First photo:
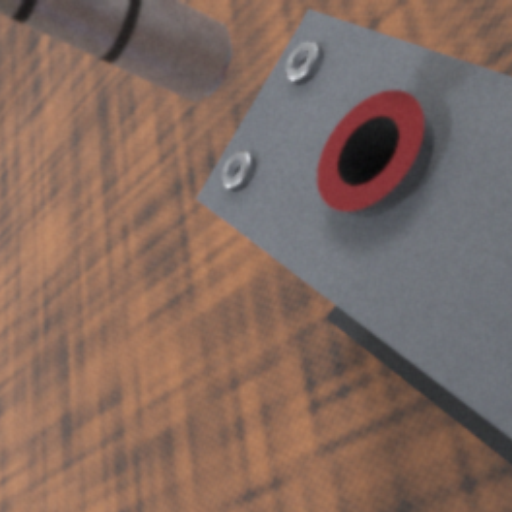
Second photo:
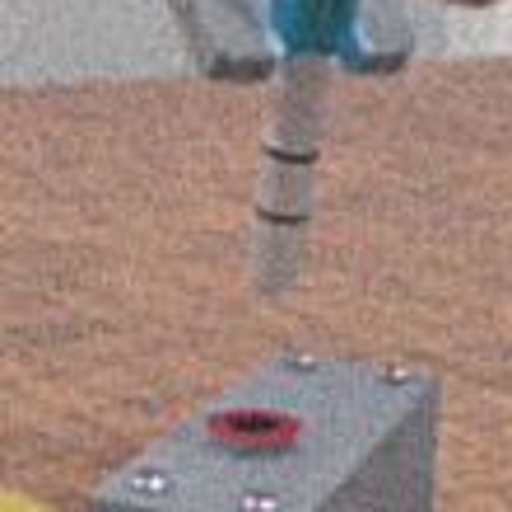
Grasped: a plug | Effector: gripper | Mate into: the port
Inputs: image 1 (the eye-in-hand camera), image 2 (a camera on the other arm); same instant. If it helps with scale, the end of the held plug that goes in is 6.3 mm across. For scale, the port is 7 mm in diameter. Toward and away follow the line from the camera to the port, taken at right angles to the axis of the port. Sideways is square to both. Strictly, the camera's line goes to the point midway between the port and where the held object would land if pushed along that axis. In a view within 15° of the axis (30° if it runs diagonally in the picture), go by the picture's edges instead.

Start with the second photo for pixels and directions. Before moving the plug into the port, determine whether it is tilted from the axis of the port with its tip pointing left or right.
Left

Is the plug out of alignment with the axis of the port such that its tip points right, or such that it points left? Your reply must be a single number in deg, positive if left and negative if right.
+5

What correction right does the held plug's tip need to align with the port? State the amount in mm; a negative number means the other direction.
-1.3

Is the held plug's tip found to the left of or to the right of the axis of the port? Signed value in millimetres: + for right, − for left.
+1.3

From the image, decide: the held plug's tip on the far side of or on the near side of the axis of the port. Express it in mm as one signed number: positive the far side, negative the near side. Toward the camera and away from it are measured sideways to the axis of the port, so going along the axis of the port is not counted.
-2.2

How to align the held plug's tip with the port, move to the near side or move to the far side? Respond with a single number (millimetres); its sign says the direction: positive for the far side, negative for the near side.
+2.2

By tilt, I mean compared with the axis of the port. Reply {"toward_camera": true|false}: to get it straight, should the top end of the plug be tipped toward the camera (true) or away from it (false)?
{"toward_camera": false}

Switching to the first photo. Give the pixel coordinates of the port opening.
(367, 151)

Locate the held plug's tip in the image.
(216, 68)

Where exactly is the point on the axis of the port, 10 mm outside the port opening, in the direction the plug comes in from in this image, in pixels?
(301, 99)

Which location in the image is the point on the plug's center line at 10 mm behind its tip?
(111, 16)

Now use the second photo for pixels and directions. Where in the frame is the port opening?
(253, 424)

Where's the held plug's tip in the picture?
(270, 283)

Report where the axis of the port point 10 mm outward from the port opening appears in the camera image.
(256, 344)

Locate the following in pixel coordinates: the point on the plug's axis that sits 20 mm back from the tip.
(295, 124)

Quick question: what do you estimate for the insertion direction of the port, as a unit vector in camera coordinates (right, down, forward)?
[-0.03, 0.98, 0.21]

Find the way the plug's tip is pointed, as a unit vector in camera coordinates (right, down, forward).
[-0.11, 0.92, 0.38]

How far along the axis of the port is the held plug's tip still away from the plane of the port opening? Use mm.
18.1 mm

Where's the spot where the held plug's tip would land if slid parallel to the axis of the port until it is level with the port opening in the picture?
(264, 430)

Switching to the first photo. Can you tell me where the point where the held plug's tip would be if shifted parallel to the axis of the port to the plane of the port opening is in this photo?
(345, 164)
